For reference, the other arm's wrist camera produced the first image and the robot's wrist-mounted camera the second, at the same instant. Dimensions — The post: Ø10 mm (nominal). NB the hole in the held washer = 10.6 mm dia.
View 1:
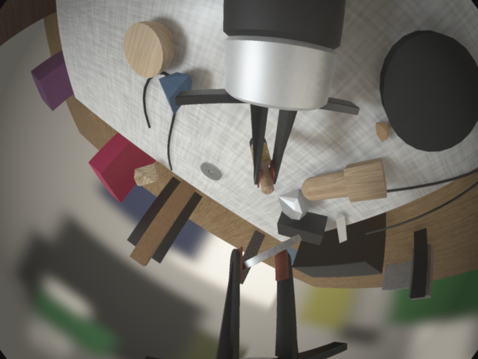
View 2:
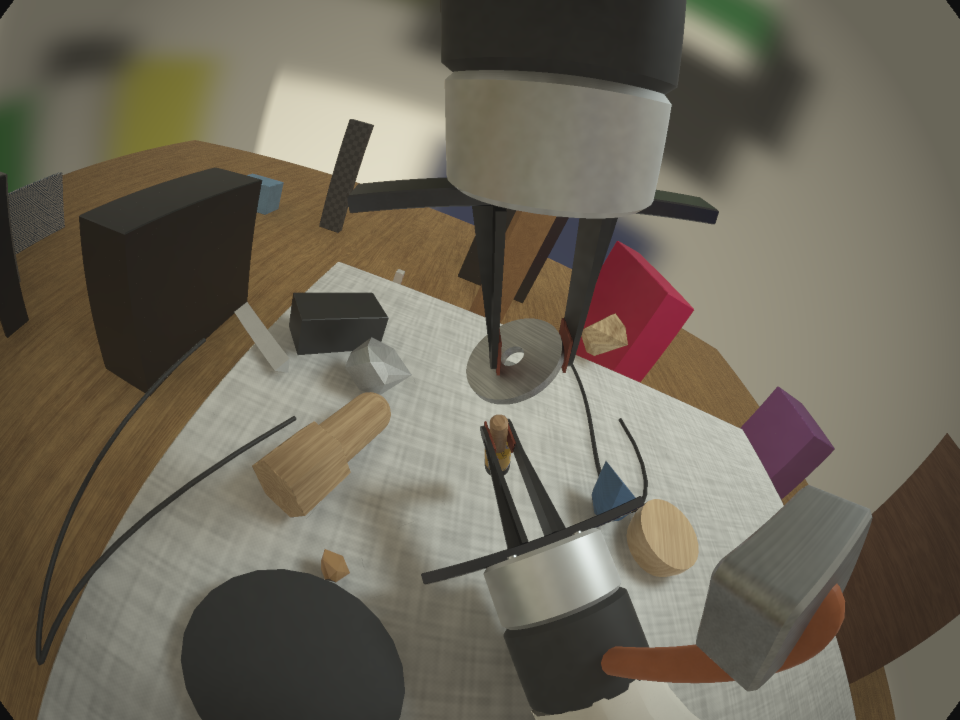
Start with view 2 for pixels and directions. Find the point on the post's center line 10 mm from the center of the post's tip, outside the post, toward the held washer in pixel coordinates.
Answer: (499, 411)
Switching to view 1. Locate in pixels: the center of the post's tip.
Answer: (268, 191)
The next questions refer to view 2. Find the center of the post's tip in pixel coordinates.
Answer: (499, 420)
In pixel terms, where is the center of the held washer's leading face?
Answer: (515, 361)
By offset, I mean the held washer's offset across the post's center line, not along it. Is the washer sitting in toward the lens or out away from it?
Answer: out
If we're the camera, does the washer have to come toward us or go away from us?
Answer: toward us
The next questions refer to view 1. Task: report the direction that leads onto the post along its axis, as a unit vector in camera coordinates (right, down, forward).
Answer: [-0.05, -0.74, 0.67]
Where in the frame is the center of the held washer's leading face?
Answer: (268, 251)
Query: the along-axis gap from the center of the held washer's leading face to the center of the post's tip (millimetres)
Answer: 47.3 mm
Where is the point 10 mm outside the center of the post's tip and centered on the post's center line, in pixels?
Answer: (270, 202)
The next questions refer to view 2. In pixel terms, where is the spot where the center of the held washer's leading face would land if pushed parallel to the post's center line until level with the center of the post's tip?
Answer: (511, 416)
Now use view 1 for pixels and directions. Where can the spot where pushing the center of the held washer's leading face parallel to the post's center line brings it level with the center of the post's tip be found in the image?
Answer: (259, 192)
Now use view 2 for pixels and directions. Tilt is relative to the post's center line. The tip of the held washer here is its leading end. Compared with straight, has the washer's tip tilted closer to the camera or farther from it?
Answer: Closer to the camera.
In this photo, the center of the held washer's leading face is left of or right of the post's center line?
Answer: right
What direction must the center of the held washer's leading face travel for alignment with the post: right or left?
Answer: left
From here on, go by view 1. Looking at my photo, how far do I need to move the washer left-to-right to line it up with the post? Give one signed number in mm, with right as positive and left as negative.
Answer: +6.9 mm
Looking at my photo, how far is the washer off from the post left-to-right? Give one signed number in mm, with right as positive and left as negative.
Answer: -6.9 mm
